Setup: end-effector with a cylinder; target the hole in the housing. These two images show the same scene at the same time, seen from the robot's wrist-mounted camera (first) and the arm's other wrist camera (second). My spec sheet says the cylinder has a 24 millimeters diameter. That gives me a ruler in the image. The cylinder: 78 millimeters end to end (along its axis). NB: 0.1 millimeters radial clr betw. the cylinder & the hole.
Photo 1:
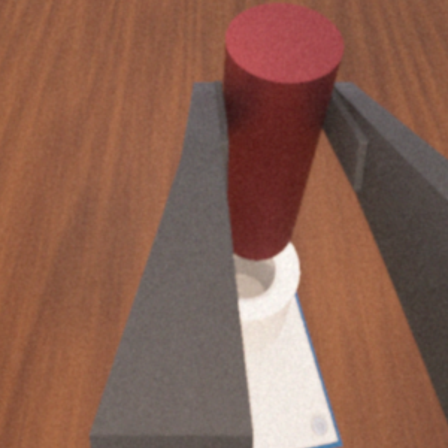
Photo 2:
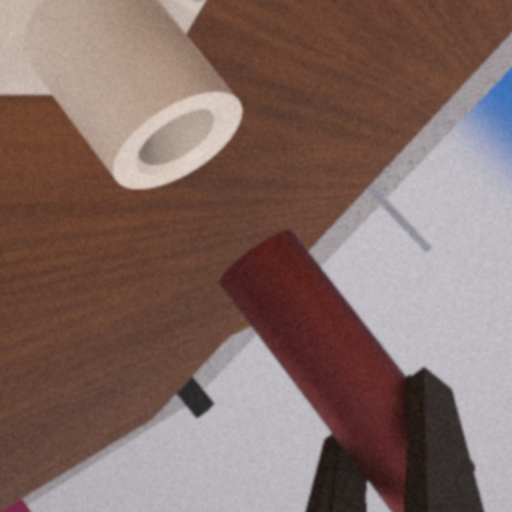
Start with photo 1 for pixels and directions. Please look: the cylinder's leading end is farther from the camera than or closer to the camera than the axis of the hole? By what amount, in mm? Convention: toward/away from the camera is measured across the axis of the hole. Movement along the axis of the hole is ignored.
closer, 5.0 mm
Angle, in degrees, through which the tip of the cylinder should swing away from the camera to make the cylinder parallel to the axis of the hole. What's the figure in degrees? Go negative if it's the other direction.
0.0
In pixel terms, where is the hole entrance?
(244, 265)
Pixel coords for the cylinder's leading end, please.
(254, 225)
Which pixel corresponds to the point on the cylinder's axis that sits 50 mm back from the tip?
(270, 125)
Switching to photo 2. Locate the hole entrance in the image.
(181, 142)
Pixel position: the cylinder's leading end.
(256, 257)
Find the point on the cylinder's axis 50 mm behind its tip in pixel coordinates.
(371, 406)
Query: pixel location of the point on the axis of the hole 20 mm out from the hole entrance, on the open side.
(223, 196)
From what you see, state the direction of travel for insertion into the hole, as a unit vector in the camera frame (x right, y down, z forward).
[-0.62, -0.77, 0.10]
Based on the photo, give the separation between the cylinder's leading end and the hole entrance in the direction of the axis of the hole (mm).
41.1 mm
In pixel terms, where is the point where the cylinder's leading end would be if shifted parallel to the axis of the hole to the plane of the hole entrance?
(168, 142)
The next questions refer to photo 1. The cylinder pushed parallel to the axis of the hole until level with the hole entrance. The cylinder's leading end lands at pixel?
(246, 278)
